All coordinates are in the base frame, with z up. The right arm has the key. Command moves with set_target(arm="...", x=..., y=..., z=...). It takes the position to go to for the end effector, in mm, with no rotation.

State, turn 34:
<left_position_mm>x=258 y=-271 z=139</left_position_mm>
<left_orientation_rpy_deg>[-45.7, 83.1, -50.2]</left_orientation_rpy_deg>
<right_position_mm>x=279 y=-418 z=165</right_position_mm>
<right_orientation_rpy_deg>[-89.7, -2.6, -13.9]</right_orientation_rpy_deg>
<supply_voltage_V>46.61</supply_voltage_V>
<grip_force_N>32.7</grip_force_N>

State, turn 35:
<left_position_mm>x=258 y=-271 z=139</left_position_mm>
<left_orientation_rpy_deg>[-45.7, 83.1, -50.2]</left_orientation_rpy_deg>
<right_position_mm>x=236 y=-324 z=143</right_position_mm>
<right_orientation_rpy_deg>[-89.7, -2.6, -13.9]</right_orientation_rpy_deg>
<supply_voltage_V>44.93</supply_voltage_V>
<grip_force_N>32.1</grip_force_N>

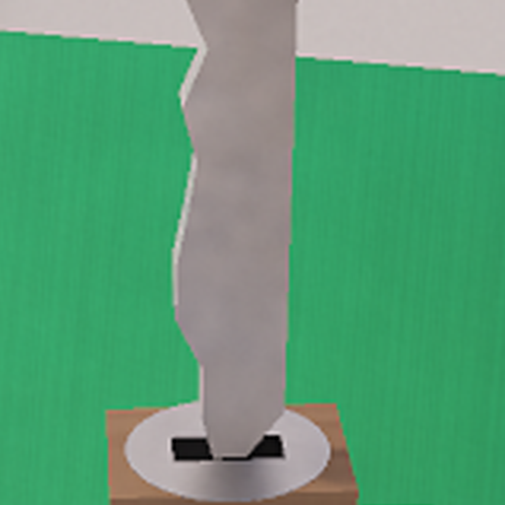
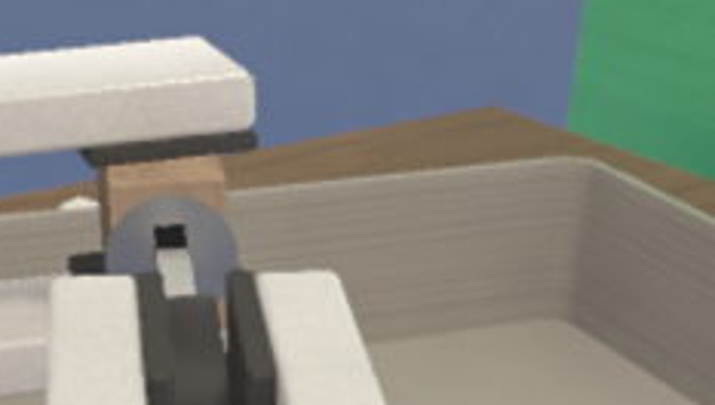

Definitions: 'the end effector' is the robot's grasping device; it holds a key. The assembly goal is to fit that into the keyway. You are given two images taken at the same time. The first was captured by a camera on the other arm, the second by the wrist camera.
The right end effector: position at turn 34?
x=279 y=-418 z=165
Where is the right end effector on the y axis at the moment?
-324 mm
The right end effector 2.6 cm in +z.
set_target(arm="right", x=236, y=-324, z=169)
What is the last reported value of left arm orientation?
[-45.7, 83.1, -50.2]
